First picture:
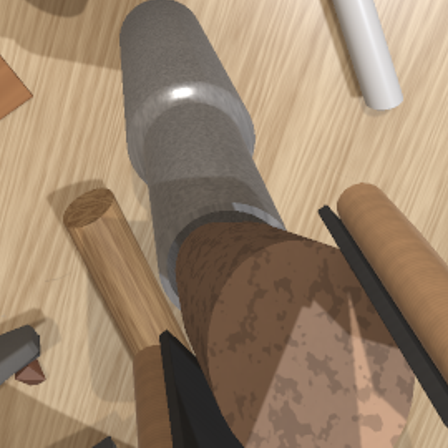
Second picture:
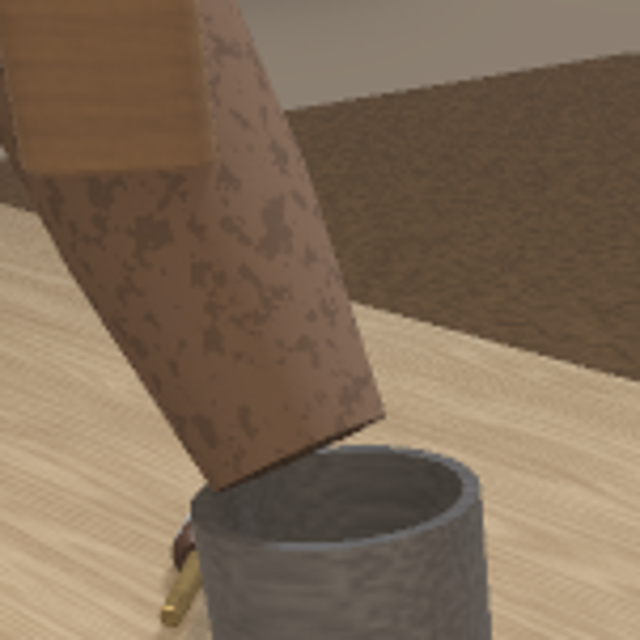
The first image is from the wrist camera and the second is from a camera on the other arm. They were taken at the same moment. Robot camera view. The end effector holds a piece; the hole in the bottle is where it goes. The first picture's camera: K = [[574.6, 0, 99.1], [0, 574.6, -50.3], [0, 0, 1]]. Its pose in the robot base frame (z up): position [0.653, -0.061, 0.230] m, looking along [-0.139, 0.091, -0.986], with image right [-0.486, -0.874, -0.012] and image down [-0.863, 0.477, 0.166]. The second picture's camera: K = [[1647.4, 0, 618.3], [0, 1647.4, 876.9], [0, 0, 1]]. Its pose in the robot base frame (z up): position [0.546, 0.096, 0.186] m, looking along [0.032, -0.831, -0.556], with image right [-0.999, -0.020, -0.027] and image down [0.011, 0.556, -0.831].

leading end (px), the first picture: (220, 272)
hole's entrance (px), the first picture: (227, 265)
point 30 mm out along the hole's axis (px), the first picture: (273, 422)
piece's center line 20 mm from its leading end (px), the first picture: (253, 302)
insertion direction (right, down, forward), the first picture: [0.01, -0.17, 0.99]
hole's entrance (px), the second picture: (336, 494)
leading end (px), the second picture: (300, 454)
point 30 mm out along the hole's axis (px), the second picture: (289, 128)
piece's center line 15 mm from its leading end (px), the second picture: (221, 287)
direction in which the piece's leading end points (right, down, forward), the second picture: [0.40, 0.88, 0.26]
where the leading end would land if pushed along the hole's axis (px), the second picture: (306, 498)
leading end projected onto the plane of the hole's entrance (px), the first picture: (216, 256)
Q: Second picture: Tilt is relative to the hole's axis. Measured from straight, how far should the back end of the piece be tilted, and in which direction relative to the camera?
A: 21.3°, toward the camera
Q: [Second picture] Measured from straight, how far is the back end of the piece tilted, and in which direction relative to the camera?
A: 21.3°, away from the camera
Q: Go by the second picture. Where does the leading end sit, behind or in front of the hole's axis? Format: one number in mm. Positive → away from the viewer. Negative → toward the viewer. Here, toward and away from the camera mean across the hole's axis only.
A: 0
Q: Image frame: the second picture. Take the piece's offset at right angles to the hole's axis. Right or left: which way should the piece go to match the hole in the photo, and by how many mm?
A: Right, 3 mm
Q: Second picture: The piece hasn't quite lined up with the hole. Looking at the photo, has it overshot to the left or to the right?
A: It has overshot to the left.
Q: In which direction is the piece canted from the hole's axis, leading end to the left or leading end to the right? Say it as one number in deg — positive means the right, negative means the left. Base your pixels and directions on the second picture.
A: +18.5
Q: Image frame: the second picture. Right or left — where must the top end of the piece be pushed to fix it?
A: It must be pushed to the right.
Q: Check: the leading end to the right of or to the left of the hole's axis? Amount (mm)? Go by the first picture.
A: 1 mm left
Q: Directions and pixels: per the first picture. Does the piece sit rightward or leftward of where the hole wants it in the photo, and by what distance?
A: Leftward, 1 mm
